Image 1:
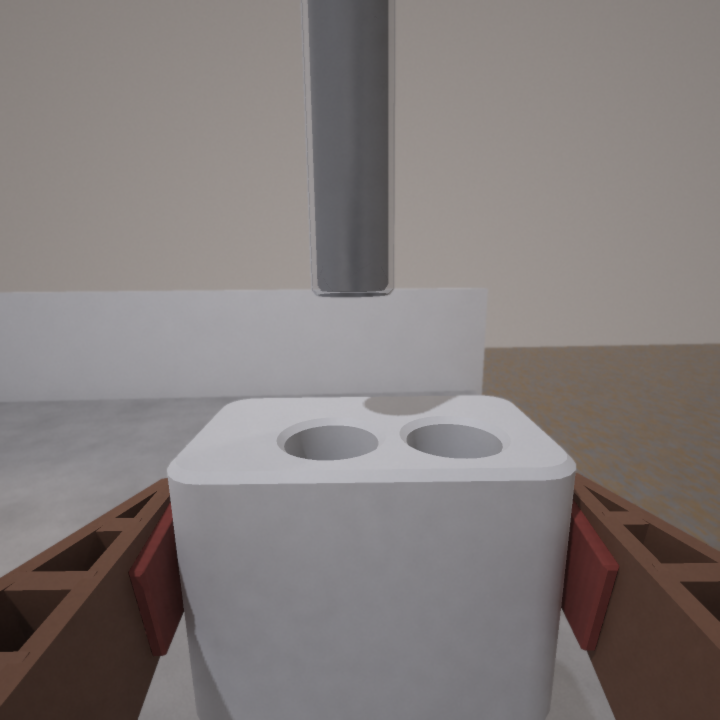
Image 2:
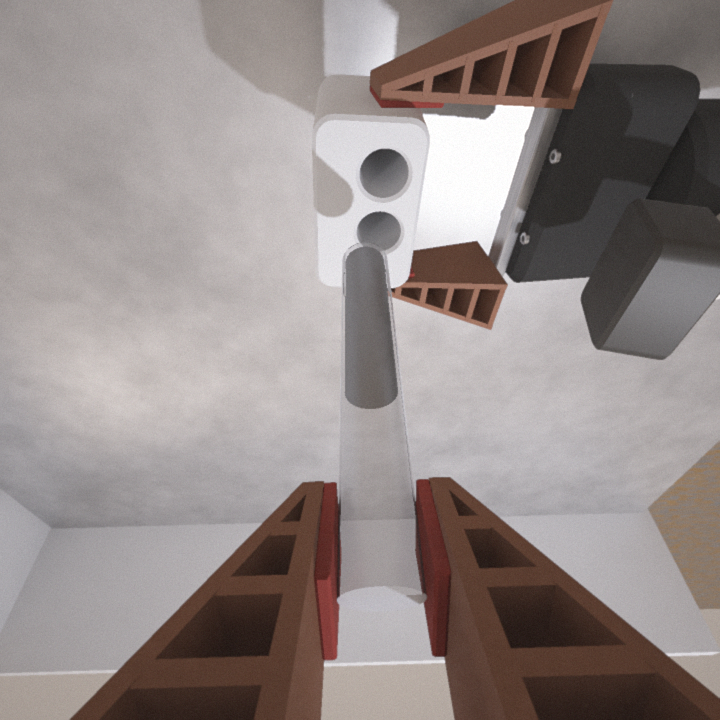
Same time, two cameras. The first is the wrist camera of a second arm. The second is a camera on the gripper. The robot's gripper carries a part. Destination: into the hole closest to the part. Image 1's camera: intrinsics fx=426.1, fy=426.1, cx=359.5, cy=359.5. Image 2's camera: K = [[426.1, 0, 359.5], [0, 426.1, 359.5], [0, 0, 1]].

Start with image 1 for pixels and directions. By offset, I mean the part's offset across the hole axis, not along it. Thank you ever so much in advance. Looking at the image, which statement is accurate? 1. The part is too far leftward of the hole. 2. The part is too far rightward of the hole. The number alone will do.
2
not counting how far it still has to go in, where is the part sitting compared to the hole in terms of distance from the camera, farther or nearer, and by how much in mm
farther, 6.1 mm
